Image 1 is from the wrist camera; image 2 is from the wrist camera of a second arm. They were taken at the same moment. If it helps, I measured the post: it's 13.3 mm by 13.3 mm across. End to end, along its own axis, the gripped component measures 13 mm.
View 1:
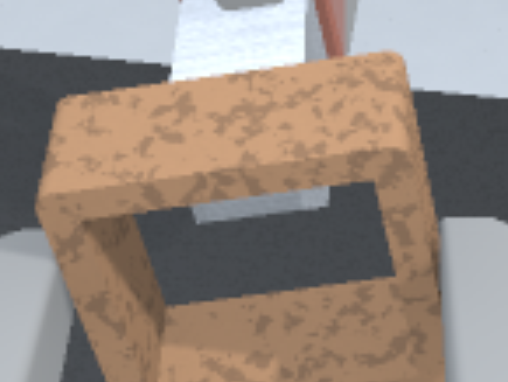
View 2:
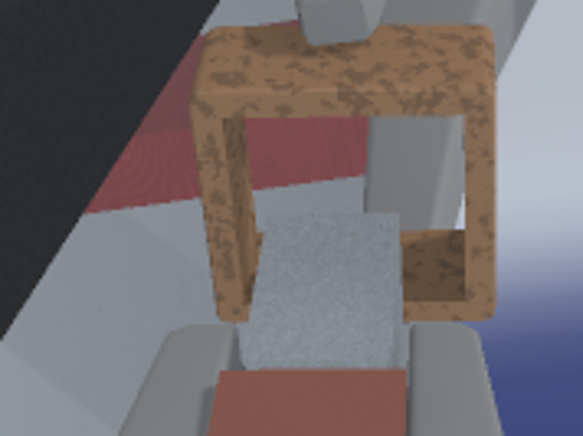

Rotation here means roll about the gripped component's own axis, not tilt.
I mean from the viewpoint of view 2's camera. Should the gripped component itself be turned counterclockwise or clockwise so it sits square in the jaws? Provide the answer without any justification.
Counterclockwise

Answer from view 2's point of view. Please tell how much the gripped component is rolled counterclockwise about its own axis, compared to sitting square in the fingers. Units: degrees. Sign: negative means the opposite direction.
-7.5

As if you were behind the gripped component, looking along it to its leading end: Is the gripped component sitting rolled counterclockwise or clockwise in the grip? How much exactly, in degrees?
7.5 degrees counterclockwise

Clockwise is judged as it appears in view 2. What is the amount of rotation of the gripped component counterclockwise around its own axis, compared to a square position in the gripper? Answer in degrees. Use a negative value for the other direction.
-7.5
